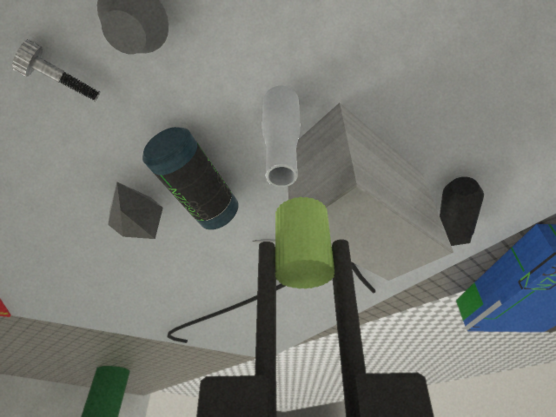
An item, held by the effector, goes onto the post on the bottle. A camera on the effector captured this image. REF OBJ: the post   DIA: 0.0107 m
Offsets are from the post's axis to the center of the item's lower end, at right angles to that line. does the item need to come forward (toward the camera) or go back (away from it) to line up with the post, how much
forward, 7.1 mm
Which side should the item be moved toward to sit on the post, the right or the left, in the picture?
left
